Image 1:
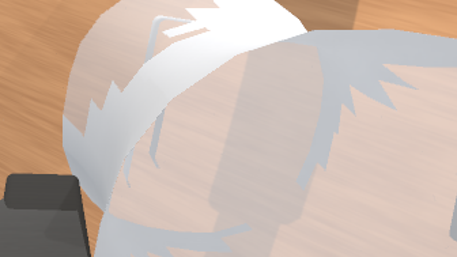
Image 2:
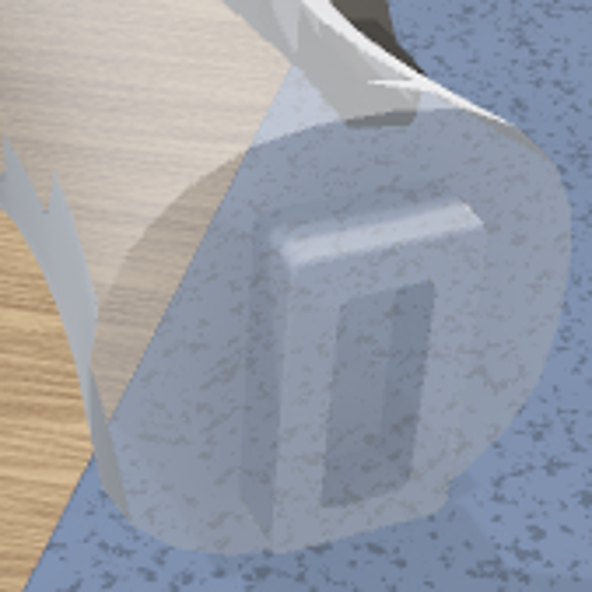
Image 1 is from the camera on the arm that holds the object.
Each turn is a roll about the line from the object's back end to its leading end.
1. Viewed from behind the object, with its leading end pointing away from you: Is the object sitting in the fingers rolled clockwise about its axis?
Yes

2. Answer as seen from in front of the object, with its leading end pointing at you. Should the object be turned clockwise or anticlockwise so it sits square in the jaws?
Clockwise

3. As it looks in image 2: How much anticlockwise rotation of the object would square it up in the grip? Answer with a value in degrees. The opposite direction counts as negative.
-7.3

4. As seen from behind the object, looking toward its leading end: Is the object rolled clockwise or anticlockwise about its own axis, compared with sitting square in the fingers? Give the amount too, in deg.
Clockwise, 7.3°

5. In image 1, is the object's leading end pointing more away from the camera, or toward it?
Away
